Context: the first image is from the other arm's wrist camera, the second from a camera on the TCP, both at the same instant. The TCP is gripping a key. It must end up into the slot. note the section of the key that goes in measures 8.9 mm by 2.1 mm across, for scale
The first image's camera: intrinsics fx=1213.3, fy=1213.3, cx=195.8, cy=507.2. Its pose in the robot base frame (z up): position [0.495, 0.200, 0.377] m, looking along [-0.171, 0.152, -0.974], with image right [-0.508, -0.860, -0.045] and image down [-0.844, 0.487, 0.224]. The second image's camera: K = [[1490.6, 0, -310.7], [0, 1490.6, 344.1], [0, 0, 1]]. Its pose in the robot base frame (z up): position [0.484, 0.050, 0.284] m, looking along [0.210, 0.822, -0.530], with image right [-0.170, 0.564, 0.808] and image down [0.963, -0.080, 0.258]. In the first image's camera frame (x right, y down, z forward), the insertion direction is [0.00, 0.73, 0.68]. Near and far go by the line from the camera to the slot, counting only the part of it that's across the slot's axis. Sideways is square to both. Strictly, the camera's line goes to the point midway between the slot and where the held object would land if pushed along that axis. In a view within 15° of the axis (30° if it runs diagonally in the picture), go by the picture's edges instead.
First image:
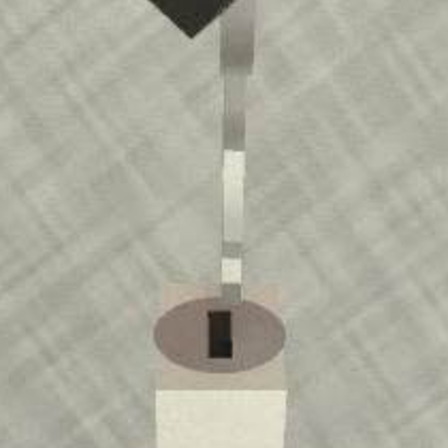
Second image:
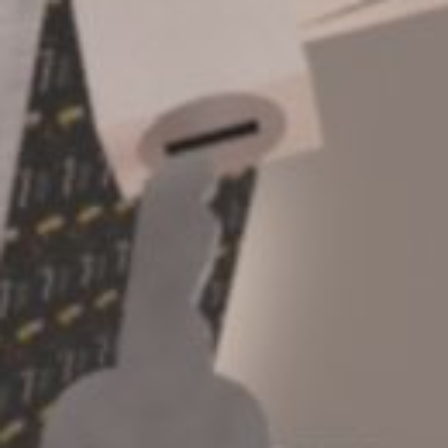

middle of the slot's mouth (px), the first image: (219, 334)
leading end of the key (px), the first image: (230, 301)
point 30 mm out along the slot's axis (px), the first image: (223, 72)
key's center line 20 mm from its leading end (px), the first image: (234, 115)
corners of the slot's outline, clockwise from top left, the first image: (207, 310), (230, 310), (232, 359), (207, 359)
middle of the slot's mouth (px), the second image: (211, 138)
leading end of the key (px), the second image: (192, 159)
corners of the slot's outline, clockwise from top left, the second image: (162, 143), (257, 118), (260, 132), (167, 157)
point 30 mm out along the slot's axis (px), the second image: (272, 395)
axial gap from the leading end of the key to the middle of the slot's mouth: 3 mm
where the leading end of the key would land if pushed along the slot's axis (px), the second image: (187, 137)
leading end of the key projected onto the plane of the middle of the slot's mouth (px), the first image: (230, 323)
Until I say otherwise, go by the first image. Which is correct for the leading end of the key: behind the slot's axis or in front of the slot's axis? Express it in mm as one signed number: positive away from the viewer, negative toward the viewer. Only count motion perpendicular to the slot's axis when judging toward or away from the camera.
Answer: 2
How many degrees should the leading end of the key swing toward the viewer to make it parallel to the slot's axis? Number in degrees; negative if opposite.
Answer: -16.4
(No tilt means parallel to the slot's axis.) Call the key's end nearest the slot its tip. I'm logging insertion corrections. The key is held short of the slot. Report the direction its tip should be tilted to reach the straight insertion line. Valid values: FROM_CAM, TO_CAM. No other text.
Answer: FROM_CAM
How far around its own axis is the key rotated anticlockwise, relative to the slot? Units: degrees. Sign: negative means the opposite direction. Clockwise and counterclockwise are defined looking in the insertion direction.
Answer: -0.6
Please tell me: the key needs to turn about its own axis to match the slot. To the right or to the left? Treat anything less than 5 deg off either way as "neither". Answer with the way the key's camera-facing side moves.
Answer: neither
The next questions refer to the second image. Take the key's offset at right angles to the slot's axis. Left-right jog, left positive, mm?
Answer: -2 mm
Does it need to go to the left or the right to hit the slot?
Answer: right
